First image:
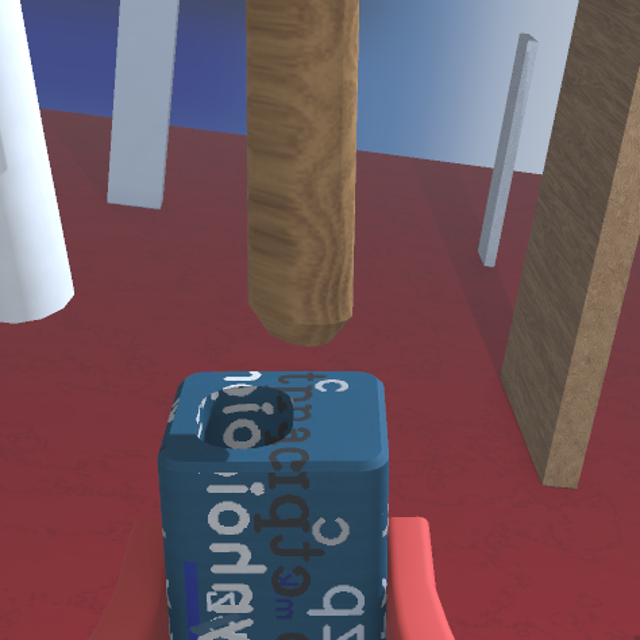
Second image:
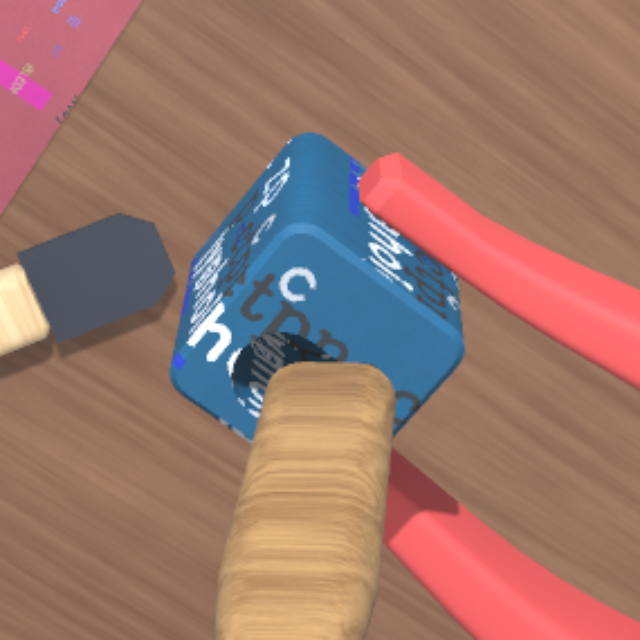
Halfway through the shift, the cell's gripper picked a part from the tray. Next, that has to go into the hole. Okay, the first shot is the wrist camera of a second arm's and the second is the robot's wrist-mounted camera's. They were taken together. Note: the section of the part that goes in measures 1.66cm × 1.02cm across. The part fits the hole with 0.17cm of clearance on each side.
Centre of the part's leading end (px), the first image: x=299, y=335
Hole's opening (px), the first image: x=245, y=415
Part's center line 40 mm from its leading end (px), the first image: x=301, y=34
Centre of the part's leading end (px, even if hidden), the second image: x=332, y=388
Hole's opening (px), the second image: x=300, y=391
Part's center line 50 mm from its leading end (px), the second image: x=301, y=566
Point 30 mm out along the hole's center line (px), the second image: x=293, y=499
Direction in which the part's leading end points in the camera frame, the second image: [0.05, -0.40, 0.92]
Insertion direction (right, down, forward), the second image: [0.00, -0.46, 0.89]
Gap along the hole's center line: 12.0 mm
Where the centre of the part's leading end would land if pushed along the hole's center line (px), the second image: x=333, y=348
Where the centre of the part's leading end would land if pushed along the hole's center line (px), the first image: x=300, y=414
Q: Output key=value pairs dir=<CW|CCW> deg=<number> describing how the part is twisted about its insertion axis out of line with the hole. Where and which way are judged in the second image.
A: dir=CCW deg=39
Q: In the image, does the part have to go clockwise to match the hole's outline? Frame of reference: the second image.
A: Yes.
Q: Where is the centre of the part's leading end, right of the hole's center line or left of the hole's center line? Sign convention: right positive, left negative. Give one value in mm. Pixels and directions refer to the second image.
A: 4.1
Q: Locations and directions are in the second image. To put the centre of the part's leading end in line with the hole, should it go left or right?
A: Left
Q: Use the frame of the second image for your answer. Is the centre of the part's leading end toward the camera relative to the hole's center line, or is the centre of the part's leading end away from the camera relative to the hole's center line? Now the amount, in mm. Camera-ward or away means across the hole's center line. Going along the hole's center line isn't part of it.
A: Toward, 6.6 mm
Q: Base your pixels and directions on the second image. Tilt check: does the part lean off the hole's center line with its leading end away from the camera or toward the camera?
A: Away
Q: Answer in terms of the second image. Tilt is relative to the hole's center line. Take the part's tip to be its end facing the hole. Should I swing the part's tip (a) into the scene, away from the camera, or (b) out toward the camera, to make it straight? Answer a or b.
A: b
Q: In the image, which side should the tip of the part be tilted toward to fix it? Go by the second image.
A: Left
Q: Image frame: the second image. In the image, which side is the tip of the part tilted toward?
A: Right
